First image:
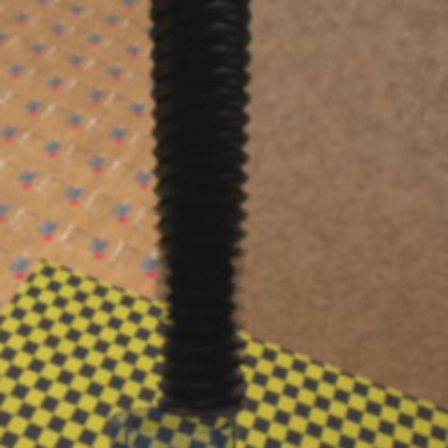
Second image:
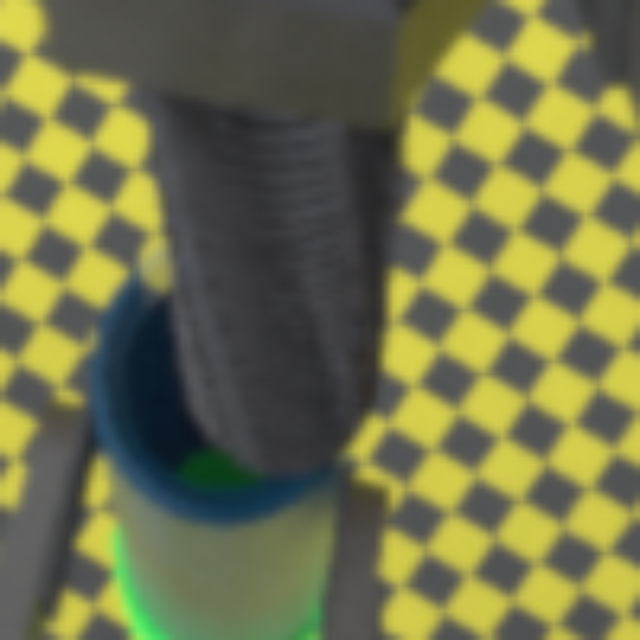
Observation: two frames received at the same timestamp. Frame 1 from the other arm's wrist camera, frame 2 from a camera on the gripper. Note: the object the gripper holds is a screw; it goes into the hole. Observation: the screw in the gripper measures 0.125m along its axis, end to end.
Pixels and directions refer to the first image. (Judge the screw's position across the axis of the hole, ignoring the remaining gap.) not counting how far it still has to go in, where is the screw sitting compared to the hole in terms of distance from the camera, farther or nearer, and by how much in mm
farther, 1.2 mm
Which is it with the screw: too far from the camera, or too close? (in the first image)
Too far from the camera, 1.2 mm.
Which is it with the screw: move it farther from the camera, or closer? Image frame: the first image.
Move it closer to the camera, 1.2 mm.
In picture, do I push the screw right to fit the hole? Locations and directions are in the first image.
No
